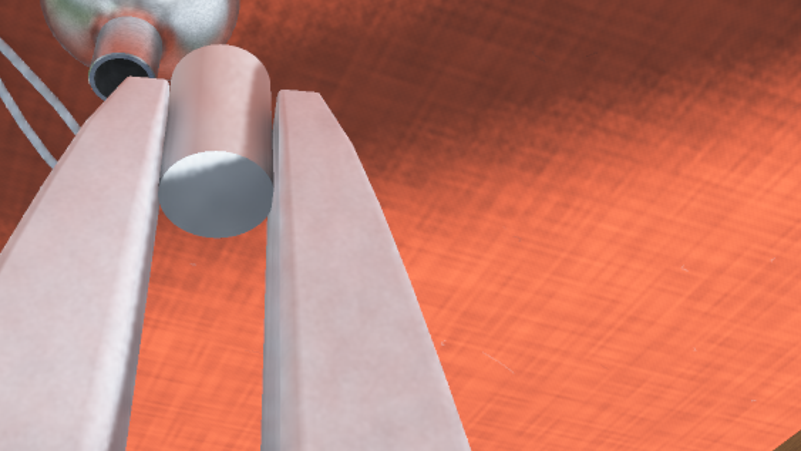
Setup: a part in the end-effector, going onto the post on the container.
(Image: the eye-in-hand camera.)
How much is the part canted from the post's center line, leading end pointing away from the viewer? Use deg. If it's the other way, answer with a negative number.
3
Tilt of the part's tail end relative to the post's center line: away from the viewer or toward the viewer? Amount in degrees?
3° toward
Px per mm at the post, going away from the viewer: 4.7
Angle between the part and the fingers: 4°
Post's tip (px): (122, 81)
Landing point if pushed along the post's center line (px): (220, 83)
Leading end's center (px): (220, 85)
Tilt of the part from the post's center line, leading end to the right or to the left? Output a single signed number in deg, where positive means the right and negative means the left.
-1
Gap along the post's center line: 1 mm
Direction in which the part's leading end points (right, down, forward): [-0.03, -0.61, 0.79]
